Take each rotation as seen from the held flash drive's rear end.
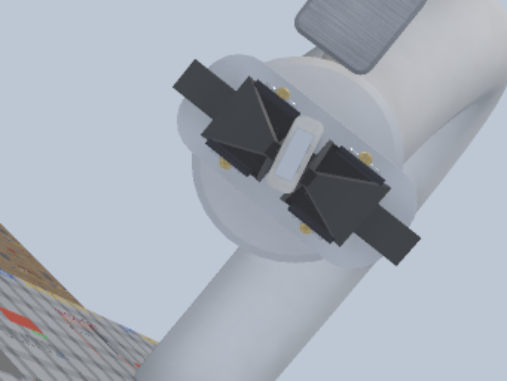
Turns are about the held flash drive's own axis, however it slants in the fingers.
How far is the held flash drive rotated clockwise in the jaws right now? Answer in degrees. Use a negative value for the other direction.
13.8
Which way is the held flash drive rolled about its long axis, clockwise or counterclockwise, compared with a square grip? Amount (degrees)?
Clockwise, 13.8°
